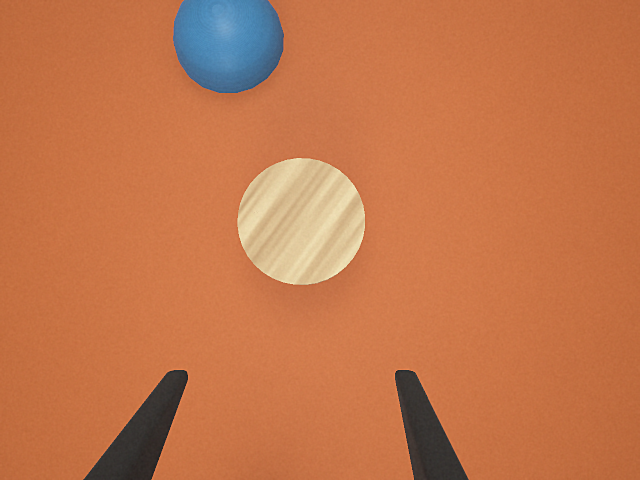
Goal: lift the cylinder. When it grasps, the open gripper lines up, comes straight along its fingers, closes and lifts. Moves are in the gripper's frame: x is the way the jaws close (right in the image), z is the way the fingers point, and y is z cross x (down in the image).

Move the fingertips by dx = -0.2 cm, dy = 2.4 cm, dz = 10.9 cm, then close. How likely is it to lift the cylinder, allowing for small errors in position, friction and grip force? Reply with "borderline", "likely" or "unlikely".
unlikely

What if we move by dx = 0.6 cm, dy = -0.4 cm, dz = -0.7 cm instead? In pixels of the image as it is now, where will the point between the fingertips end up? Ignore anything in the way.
(312, 378)

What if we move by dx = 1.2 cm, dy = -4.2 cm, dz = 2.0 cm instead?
(333, 217)
